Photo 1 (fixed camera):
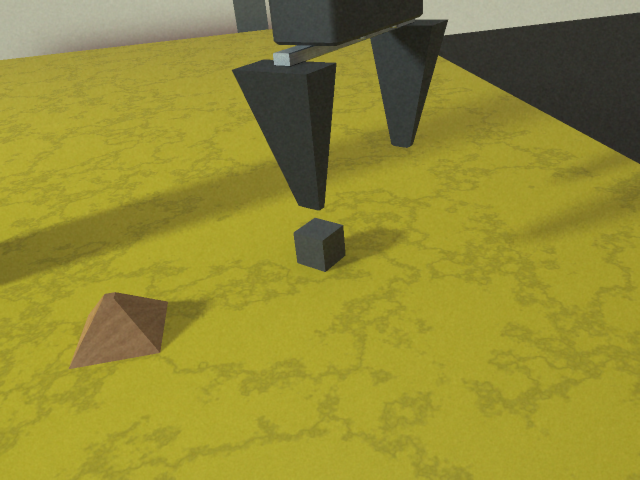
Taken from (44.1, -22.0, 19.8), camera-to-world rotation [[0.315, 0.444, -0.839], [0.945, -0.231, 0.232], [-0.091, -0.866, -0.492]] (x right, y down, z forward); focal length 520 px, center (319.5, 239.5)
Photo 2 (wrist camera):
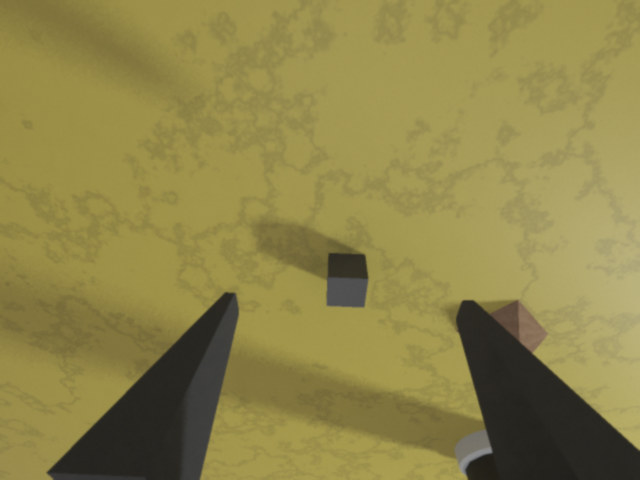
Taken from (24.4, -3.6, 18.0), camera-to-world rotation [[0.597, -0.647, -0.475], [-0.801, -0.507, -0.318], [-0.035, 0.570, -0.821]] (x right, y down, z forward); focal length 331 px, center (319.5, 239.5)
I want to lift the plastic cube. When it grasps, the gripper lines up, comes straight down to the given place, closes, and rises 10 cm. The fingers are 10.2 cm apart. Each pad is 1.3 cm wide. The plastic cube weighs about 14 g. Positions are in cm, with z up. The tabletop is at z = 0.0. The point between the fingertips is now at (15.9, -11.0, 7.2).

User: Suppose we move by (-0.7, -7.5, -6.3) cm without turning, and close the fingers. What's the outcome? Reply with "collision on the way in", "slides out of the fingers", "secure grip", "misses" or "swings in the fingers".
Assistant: collision on the way in

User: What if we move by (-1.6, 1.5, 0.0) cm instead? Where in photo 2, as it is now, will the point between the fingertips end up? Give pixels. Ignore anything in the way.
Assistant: (300, 310)

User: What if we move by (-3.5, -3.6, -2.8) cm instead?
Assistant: (354, 330)
